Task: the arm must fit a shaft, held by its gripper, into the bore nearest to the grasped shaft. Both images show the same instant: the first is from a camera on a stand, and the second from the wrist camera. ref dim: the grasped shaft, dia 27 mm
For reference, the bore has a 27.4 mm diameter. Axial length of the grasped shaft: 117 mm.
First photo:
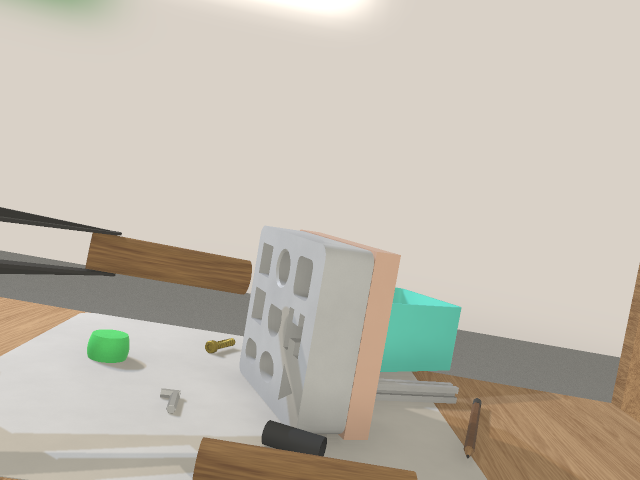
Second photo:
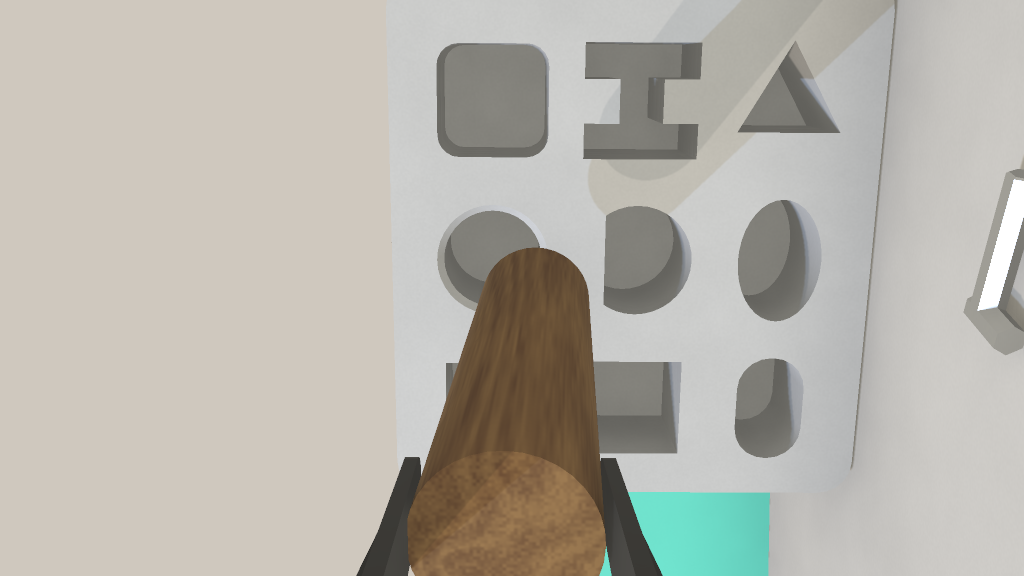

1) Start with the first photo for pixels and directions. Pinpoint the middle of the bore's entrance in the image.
(282, 268)

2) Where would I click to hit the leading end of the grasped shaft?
(246, 277)

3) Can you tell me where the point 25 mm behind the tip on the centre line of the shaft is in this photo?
(215, 272)

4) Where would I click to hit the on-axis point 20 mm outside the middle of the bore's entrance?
(258, 265)

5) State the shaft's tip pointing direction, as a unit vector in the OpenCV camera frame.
[0.91, 0.19, 0.37]

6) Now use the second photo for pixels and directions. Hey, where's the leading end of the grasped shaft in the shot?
(535, 299)

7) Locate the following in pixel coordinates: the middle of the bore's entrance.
(492, 260)

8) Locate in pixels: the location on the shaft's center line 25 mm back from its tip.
(531, 330)

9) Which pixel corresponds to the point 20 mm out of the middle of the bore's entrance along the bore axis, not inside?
(491, 276)

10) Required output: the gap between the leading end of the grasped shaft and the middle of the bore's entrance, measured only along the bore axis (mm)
27

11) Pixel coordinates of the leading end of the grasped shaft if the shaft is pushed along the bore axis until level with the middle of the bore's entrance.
(533, 275)

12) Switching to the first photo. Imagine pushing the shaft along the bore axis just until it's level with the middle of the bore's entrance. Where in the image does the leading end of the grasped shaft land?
(278, 281)

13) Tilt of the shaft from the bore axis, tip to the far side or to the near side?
near side

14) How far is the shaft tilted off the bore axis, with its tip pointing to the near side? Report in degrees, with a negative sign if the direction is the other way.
2

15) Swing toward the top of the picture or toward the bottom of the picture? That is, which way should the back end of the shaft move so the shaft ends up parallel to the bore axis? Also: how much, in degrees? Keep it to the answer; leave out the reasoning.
4° down

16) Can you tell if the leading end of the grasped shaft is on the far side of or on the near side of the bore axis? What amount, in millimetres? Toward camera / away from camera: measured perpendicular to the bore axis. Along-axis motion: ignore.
6 mm to the far side

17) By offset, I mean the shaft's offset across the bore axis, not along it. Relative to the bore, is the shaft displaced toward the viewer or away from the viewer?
Away from the viewer

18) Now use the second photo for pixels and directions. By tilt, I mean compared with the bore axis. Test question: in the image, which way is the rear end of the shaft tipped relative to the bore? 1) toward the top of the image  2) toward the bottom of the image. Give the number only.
2
